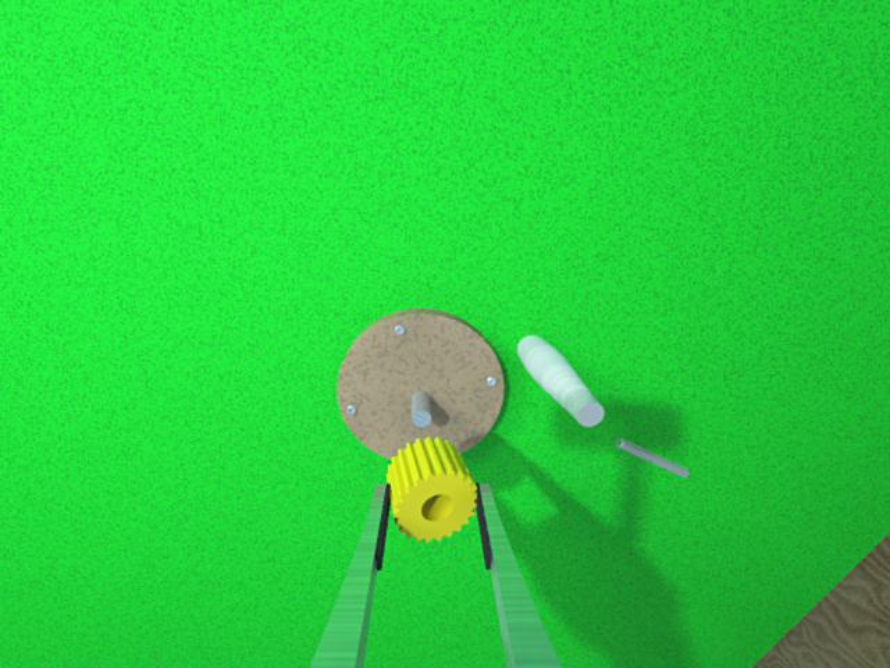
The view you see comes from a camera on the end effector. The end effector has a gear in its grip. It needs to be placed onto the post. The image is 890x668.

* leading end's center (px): (424, 469)
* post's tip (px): (421, 418)
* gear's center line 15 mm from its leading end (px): (433, 494)
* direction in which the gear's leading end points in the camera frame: [-0.23, -0.32, 0.92]
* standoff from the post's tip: 41.4 mm
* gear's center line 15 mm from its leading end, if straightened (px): (426, 494)
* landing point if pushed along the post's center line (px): (422, 419)
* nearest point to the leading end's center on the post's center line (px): (423, 468)

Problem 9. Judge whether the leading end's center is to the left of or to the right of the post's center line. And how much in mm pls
0.6 mm right

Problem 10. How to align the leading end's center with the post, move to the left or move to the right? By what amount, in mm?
0.6 mm left

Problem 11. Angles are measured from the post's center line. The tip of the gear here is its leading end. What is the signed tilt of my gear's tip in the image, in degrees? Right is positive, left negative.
-11.1°

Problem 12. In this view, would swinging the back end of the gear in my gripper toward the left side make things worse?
No

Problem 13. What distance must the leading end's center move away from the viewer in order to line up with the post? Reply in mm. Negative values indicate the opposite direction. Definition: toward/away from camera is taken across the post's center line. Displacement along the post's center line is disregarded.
-0.3
